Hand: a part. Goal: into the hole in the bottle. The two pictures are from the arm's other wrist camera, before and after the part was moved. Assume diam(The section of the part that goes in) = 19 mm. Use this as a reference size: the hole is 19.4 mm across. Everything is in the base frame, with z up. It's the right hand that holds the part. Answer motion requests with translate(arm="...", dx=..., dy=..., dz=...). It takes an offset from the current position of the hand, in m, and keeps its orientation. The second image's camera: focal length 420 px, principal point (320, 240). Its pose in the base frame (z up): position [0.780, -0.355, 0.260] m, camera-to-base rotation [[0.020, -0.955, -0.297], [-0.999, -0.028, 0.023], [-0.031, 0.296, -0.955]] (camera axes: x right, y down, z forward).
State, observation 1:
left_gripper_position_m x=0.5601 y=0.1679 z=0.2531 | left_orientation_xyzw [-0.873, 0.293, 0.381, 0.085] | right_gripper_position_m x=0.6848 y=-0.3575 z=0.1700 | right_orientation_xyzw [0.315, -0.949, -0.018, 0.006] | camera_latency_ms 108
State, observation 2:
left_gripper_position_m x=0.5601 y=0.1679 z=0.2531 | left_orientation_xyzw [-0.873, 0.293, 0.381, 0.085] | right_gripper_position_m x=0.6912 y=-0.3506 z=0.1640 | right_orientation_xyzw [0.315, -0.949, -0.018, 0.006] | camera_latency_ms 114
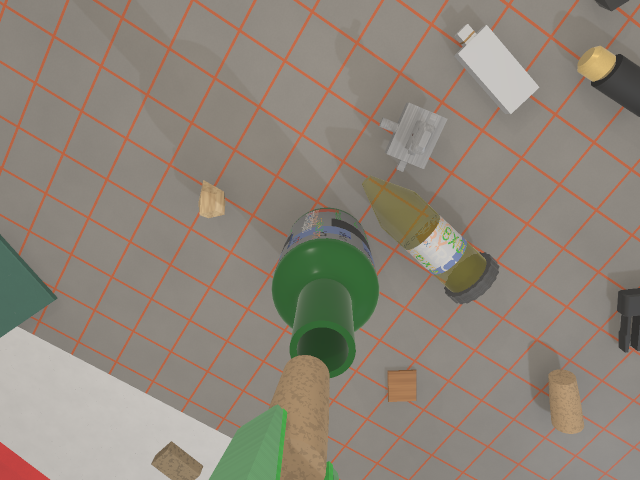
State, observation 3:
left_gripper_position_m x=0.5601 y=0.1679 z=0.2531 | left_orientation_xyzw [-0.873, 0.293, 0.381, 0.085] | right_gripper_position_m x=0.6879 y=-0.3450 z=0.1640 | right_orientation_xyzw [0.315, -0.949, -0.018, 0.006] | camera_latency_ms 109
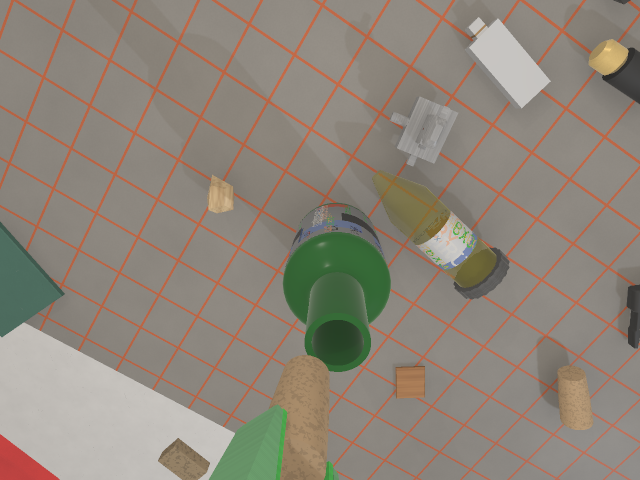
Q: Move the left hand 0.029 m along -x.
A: translate(arm="left", dx=-0.0290, dy=0.0000, dz=0.0000)

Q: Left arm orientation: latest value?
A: [-0.873, 0.293, 0.381, 0.085]
